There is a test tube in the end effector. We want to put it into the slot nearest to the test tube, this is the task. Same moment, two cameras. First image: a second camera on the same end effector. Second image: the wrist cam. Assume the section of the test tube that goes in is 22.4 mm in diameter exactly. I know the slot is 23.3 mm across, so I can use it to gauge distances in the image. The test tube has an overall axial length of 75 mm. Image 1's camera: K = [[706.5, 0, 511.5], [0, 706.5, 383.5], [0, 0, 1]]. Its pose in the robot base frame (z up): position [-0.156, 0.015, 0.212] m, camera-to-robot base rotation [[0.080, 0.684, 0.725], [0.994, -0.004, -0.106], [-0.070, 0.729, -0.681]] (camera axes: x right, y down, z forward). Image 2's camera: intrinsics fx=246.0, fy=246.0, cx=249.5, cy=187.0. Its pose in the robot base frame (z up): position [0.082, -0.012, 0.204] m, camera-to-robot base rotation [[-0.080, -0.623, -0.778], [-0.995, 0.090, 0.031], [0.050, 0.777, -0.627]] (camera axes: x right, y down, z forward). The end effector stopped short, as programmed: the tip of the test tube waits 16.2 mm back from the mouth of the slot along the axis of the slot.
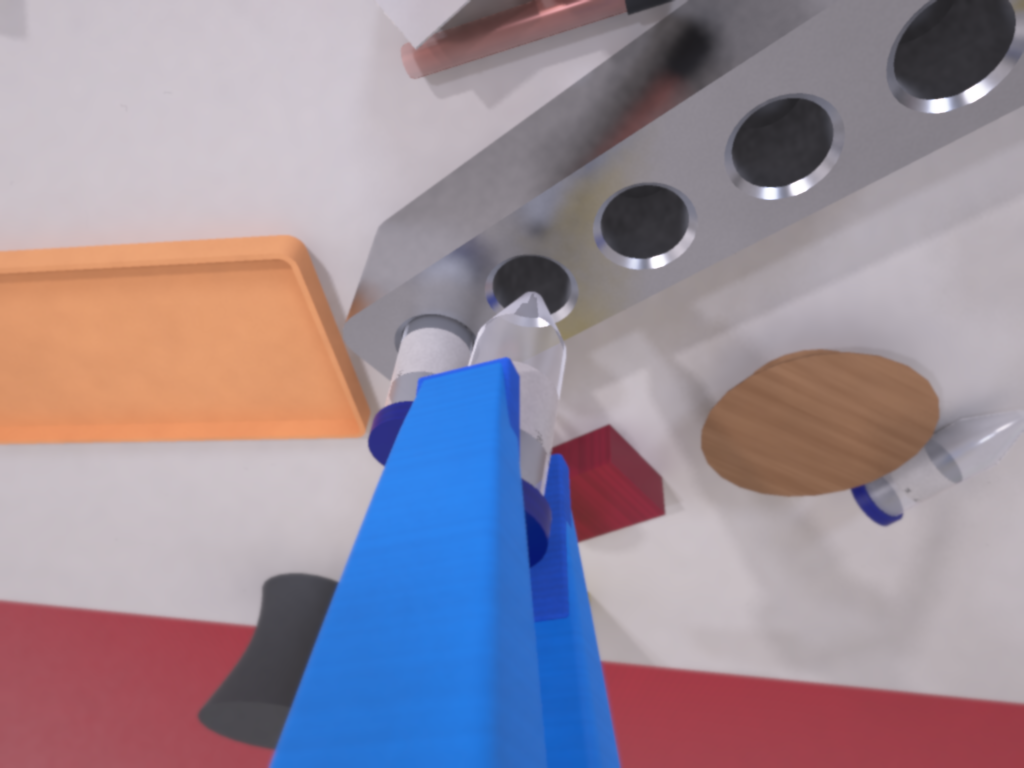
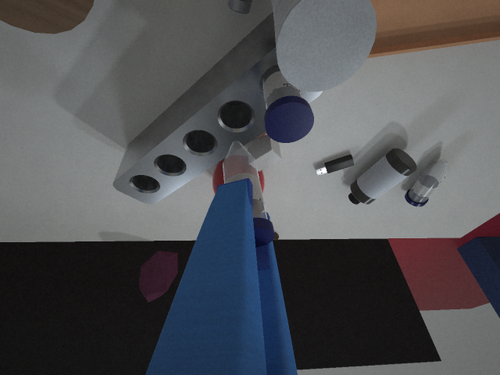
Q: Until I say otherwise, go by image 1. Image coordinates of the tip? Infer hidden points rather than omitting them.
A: [532, 300]
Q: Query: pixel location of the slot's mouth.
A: [531, 292]
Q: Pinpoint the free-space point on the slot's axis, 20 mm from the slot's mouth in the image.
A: [527, 339]
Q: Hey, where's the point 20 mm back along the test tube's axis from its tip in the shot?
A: [520, 349]
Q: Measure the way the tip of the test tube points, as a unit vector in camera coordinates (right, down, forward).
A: [0.16, -0.68, 0.71]
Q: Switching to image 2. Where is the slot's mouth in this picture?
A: [236, 117]
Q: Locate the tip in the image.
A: [236, 143]
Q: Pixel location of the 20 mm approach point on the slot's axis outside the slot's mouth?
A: [236, 135]
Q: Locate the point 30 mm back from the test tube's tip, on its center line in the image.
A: [241, 175]
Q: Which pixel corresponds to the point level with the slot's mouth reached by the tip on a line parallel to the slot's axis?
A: [235, 129]
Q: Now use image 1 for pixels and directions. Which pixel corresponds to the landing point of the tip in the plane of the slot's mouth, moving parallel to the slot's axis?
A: [535, 263]
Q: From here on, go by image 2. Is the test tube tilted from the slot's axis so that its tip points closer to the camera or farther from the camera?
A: Closer
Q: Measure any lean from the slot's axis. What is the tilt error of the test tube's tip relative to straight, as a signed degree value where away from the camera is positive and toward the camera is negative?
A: -3°
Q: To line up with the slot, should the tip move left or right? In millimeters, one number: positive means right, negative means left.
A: 0.5
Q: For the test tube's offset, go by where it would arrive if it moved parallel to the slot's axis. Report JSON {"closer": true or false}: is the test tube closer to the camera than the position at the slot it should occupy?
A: {"closer": false}
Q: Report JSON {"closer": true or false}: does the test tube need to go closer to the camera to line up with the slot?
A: {"closer": true}
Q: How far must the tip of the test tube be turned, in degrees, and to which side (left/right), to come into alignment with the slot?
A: 5 degrees, right
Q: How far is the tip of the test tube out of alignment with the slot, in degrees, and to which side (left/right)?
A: 5 degrees, left
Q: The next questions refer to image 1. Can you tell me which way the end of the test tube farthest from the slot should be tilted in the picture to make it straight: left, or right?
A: Right
